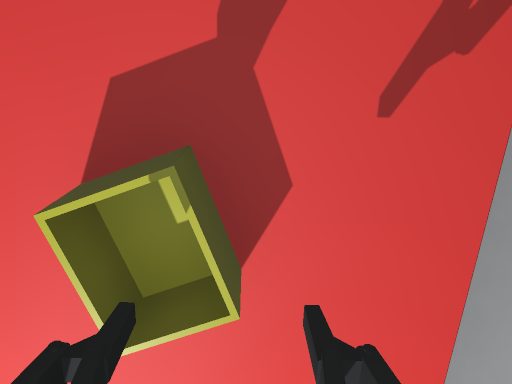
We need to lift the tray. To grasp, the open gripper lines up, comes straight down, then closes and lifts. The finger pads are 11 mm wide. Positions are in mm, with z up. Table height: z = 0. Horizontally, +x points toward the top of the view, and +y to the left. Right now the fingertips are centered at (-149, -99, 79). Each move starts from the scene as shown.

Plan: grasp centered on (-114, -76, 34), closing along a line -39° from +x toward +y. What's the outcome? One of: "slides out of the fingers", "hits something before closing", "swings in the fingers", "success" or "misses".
success

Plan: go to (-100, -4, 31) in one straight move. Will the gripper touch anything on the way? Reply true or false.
true

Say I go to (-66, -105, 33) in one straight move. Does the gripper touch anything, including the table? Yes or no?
Yes

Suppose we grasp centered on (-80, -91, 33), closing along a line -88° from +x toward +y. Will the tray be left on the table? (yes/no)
yes

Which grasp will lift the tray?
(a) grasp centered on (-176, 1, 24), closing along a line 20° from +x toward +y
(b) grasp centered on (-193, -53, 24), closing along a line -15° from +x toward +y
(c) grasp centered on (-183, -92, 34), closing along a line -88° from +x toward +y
(b)

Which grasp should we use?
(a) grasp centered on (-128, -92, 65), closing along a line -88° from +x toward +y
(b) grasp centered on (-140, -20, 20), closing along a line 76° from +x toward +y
(b)

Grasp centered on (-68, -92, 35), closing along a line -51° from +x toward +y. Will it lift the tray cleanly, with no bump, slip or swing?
No

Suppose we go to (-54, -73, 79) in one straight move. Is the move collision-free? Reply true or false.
true
